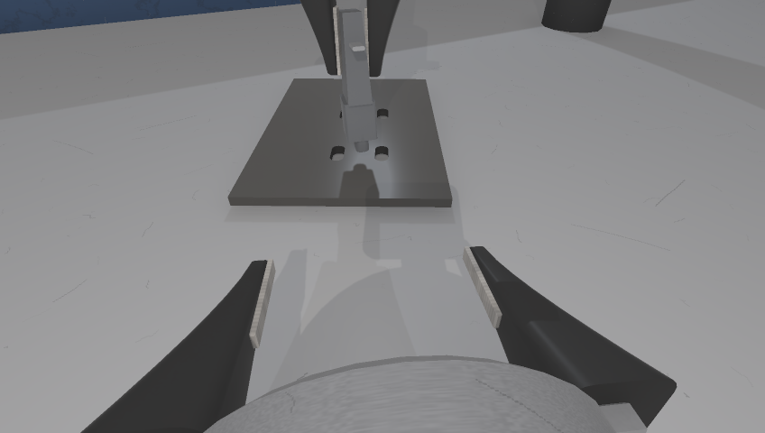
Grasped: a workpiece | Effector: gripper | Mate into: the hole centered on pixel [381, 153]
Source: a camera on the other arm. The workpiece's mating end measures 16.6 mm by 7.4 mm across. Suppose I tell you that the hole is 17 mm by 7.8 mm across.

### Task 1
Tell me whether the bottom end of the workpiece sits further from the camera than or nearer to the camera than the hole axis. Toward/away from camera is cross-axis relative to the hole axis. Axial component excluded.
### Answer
nearer
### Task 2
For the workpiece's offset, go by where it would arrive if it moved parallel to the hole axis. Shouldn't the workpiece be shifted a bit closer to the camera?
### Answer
No
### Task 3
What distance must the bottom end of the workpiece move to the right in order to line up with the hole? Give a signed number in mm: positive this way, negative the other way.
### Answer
12
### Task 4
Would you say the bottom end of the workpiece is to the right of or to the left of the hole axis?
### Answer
left
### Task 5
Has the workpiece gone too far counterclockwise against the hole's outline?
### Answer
Yes
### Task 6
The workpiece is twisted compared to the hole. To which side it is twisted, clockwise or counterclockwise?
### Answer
Counterclockwise
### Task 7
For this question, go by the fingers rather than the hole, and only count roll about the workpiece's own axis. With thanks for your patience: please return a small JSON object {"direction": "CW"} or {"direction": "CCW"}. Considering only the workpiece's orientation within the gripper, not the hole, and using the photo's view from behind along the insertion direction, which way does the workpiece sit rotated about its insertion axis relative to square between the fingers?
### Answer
{"direction": "CCW"}
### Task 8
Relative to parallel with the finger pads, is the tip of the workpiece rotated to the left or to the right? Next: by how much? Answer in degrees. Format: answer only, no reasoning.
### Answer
right, 3 degrees
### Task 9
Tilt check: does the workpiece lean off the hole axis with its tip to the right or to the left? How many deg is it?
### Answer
right, 3 degrees
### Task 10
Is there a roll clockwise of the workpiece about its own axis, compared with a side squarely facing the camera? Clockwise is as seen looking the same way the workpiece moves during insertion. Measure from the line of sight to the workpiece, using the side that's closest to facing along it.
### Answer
no
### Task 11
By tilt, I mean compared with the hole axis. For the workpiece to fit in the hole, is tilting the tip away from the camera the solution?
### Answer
Yes
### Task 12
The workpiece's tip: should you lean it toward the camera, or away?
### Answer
away
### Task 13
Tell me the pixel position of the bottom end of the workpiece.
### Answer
(361, 146)
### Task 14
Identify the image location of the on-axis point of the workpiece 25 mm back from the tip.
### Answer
(357, 101)
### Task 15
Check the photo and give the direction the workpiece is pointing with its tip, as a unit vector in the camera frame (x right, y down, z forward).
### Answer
[0.05, 0.83, 0.56]
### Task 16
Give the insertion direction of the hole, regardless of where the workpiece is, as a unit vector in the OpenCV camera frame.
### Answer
[0.00, 0.76, 0.64]
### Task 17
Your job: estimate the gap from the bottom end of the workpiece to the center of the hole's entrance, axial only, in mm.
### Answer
9 mm
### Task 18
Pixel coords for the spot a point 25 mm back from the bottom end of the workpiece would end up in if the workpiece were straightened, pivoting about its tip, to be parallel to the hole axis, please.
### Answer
(359, 103)
